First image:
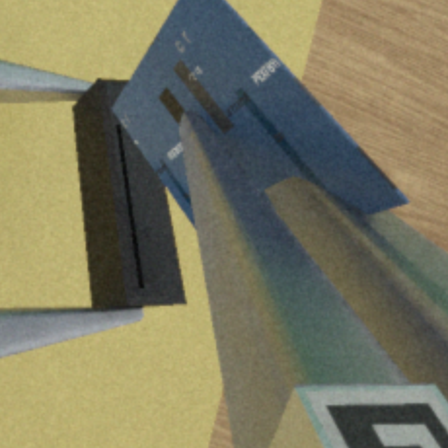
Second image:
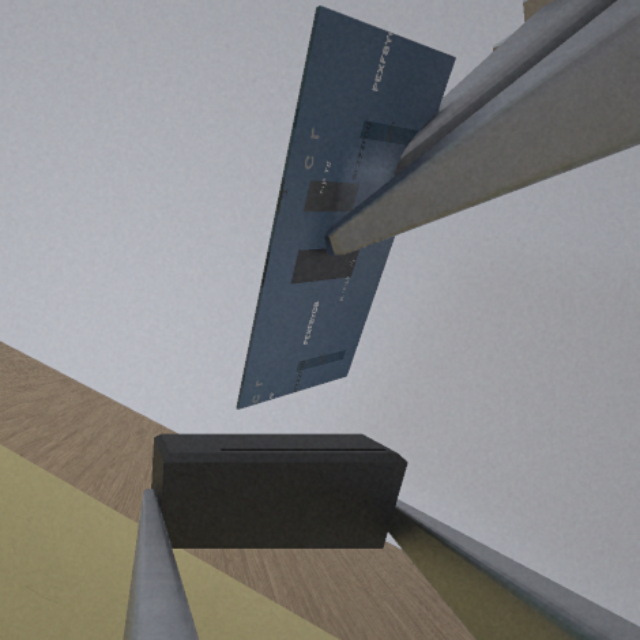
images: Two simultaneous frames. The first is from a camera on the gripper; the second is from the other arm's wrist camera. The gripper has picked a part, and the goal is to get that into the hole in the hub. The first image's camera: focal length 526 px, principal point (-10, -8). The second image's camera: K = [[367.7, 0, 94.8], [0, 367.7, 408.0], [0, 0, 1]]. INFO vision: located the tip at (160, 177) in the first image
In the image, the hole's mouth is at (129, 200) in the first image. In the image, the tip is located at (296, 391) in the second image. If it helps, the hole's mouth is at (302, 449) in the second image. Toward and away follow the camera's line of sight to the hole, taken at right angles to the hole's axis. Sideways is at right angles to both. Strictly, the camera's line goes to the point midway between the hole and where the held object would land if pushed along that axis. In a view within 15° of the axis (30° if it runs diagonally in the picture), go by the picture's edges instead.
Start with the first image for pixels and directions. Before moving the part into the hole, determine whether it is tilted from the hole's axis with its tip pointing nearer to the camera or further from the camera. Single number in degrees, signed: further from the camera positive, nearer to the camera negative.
9

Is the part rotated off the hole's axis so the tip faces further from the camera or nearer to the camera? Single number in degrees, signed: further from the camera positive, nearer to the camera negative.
9

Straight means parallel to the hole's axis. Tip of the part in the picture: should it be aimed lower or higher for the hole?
higher

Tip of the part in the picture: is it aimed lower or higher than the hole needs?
lower

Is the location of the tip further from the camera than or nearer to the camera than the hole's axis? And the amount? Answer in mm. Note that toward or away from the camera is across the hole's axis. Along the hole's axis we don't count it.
further, 4.6 mm

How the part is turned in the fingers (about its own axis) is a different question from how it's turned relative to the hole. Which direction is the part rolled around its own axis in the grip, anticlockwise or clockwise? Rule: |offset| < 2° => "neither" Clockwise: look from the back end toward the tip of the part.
anticlockwise

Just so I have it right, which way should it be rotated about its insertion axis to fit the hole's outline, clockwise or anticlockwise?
Clockwise

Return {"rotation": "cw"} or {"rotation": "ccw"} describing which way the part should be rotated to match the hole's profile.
{"rotation": "cw"}
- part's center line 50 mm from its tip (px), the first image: (218, 130)
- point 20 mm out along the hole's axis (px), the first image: (153, 187)
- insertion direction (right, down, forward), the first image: [-0.18, 0.53, 0.83]
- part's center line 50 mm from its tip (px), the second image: (344, 219)
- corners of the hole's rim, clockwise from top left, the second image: (221, 448), (381, 448), (385, 450), (223, 450)
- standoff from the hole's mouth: 19.1 mm
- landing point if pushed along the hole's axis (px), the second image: (287, 445)
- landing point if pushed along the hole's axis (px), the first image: (136, 190)

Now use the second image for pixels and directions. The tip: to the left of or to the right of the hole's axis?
left

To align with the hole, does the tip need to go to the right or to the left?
right

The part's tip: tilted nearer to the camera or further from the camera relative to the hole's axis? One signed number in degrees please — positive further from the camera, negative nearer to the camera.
8

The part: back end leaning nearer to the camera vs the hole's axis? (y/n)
yes

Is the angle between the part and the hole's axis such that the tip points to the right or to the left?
left

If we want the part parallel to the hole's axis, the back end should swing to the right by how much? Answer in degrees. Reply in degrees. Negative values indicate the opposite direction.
-5
